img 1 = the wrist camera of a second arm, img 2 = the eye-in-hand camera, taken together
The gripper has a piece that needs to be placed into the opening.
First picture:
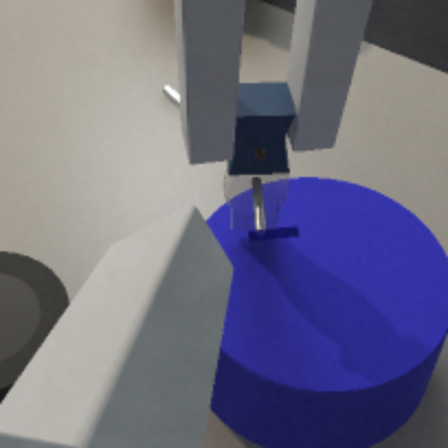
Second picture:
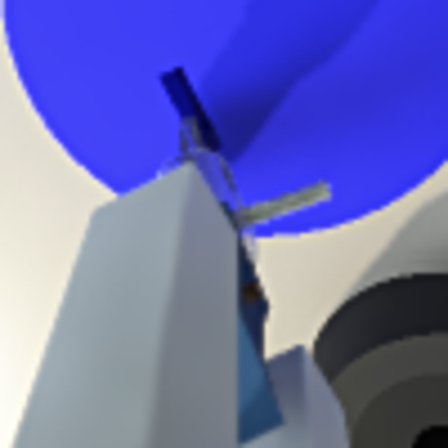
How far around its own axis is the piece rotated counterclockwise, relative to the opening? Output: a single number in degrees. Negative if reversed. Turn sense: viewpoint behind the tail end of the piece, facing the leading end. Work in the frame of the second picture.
-5.5
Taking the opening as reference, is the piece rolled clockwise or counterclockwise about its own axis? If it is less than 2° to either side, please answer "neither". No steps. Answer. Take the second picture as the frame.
Clockwise
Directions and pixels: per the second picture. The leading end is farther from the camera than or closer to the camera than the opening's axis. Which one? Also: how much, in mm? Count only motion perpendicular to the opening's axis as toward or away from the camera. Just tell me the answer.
Farther, 4.4 mm
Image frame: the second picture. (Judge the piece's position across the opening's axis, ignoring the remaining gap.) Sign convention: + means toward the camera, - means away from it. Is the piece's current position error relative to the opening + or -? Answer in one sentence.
The error is -.
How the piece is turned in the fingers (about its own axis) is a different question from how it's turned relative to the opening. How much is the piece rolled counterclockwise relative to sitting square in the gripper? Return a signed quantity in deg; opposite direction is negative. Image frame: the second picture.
-8.6
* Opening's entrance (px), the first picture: (273, 233)
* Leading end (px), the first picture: (253, 226)
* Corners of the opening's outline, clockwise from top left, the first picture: (247, 230), (297, 226), (300, 236), (249, 241)
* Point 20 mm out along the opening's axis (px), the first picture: (280, 176)
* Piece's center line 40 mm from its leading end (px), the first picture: (260, 115)
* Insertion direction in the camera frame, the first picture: [-0.09, 0.70, 0.71]
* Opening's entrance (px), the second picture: (191, 112)
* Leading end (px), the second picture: (201, 155)
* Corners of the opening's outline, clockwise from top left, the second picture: (157, 75), (181, 65), (224, 148), (200, 157)
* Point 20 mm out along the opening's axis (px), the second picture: (172, 187)
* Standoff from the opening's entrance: 2.4 mm
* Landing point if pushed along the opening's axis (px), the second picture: (202, 147)
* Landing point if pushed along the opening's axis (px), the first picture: (253, 233)
